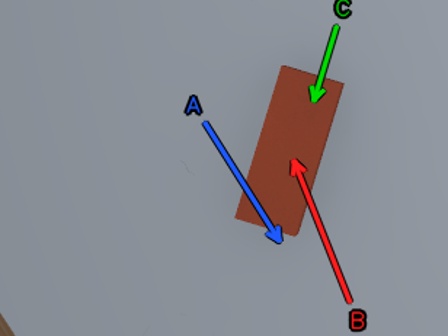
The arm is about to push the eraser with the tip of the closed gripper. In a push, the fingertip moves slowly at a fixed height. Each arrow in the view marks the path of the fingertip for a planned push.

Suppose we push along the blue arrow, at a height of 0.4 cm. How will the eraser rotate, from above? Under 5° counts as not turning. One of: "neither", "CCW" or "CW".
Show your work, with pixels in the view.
The push goes from (205, 123) to (279, 240).
In the view, it goes mostly down.
The center of mass is at (290, 149).
The push's line passes left of the center of mass.
Pushing down, left of the center of mass, turns it counterclockwise.
Answer: CCW
